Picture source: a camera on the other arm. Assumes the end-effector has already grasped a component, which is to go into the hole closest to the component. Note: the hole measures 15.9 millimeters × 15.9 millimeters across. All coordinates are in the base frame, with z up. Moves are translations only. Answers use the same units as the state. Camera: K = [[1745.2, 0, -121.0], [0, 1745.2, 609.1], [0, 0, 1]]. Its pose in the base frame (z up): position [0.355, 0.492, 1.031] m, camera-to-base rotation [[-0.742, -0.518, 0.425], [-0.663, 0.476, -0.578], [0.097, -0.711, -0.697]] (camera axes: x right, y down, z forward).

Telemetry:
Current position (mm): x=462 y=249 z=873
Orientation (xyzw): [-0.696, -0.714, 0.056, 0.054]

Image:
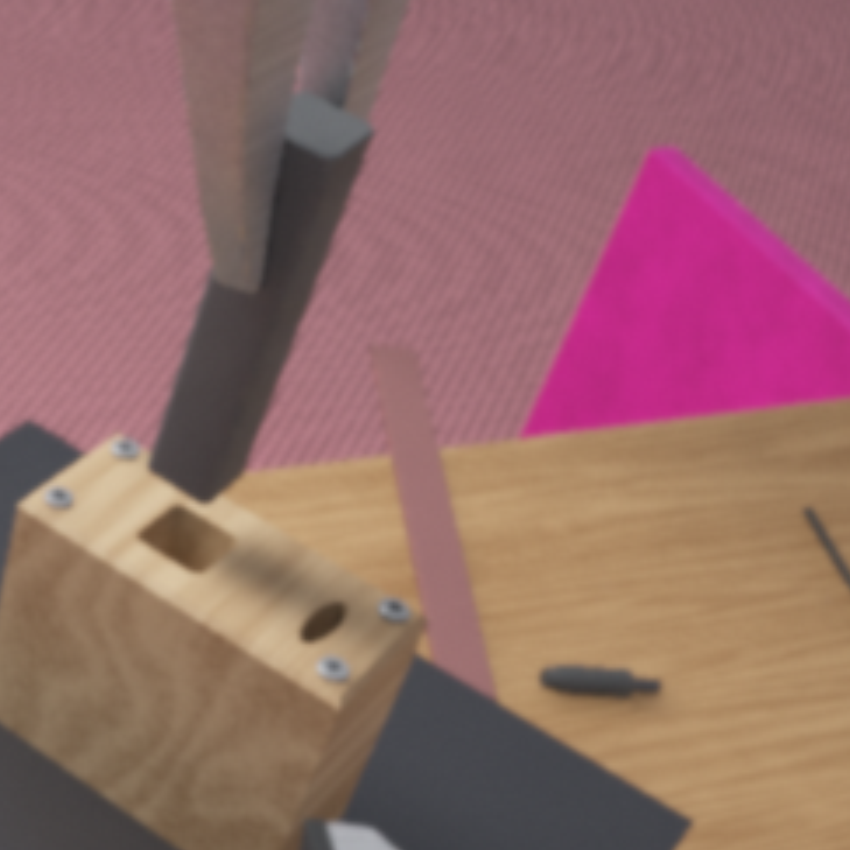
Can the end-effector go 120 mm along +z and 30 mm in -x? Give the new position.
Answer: x=432 y=249 z=993
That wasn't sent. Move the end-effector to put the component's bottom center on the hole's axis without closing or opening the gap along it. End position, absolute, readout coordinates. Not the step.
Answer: x=459 y=249 z=873
